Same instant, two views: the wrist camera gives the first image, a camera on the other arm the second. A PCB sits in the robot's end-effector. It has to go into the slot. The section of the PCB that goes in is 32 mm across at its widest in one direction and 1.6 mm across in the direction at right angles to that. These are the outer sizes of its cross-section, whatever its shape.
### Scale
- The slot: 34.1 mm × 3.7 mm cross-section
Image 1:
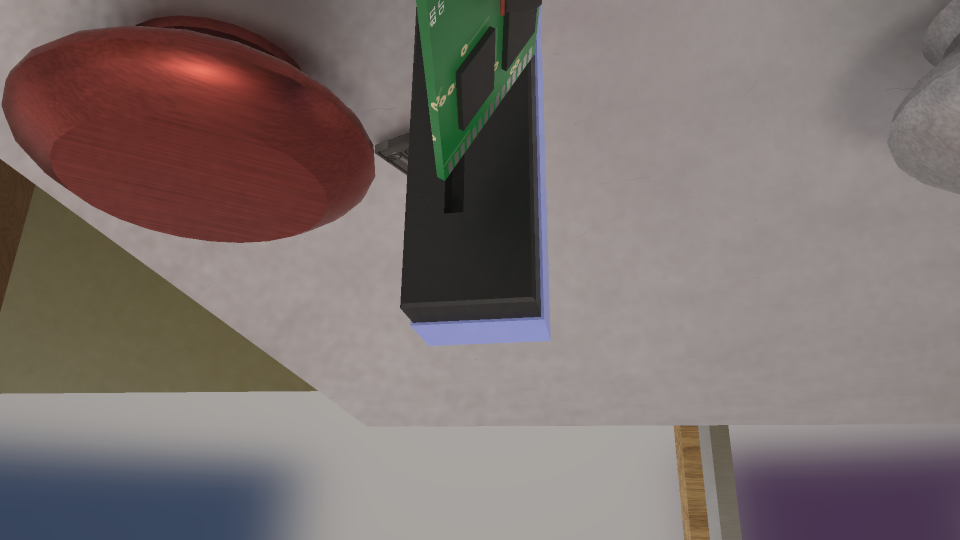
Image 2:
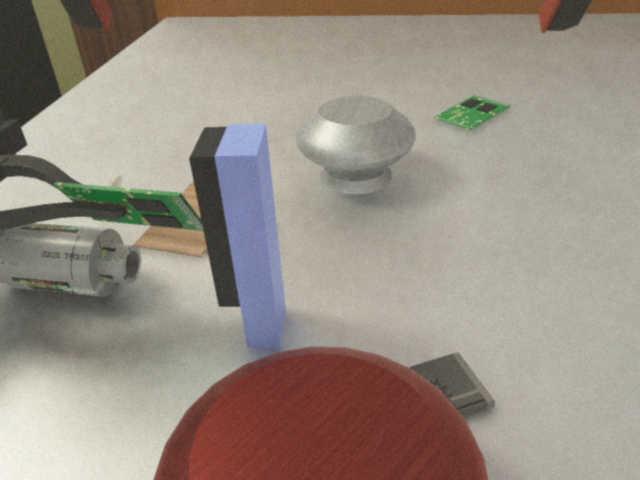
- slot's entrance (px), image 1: (455, 134)
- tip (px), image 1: (487, 113)
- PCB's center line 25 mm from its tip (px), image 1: (489, 18)
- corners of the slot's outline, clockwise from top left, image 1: (448, 63), (466, 62), (463, 212), (444, 213)
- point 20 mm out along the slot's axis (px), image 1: (431, 70)
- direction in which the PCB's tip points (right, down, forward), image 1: [0.00, 0.37, 0.93]
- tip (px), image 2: (195, 213)
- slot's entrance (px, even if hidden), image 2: (209, 225)
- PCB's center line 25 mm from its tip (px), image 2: (138, 208)
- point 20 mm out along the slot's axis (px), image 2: (160, 226)
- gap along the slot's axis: 7.4 mm
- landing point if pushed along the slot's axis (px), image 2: (213, 213)
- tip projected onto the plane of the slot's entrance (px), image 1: (494, 135)

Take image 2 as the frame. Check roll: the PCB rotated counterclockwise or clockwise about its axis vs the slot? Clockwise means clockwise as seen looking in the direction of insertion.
clockwise

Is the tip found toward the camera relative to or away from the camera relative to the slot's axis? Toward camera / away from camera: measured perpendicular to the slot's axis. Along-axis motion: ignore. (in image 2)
away

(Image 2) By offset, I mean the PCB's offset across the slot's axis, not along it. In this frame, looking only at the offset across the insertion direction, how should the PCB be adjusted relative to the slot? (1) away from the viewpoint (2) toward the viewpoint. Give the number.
2

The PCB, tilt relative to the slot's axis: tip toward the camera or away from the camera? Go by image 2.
toward

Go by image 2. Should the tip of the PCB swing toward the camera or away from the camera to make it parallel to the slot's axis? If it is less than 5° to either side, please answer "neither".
away

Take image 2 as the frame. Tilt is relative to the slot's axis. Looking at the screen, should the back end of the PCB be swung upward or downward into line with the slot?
downward

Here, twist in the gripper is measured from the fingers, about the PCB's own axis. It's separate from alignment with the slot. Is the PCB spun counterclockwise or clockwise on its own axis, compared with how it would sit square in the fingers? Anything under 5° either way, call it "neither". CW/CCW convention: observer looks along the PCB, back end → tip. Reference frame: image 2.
clockwise

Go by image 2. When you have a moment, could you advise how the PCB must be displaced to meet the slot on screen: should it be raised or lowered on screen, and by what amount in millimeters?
Lowered, 5.1 mm

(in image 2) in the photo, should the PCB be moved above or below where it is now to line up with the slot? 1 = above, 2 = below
2

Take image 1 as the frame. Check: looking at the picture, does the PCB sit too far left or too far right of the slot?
Too far right

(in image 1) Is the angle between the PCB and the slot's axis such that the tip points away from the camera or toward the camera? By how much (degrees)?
away, 3°

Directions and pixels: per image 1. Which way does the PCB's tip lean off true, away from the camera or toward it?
Away
